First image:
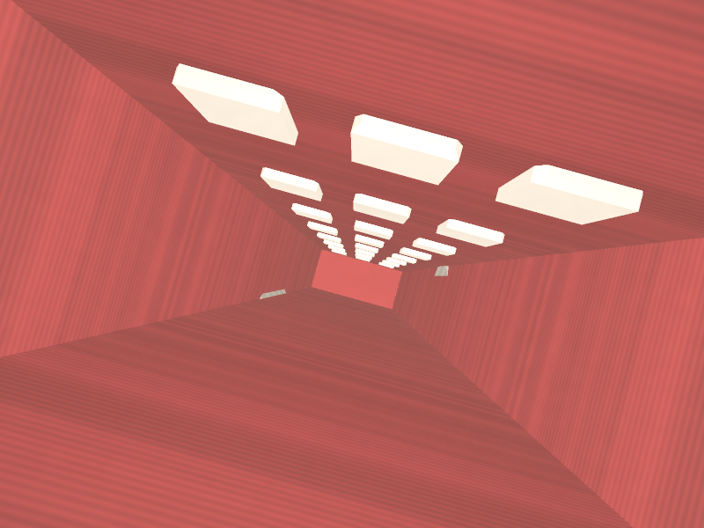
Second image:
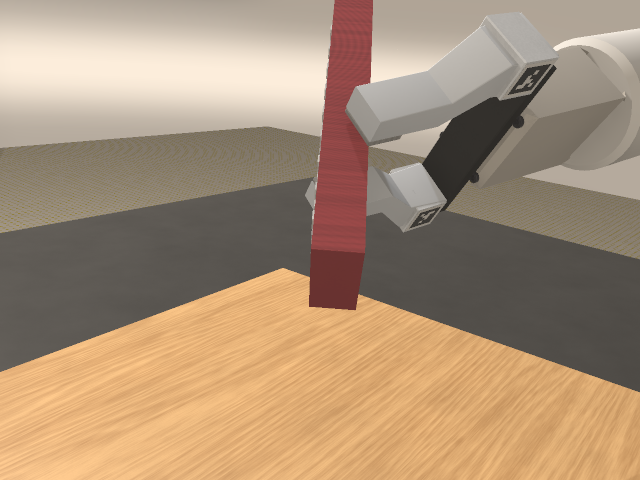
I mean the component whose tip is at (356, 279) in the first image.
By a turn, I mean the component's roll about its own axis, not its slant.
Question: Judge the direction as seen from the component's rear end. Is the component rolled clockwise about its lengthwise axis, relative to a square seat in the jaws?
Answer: yes
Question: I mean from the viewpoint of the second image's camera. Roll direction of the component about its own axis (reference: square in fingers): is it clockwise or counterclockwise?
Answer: counterclockwise
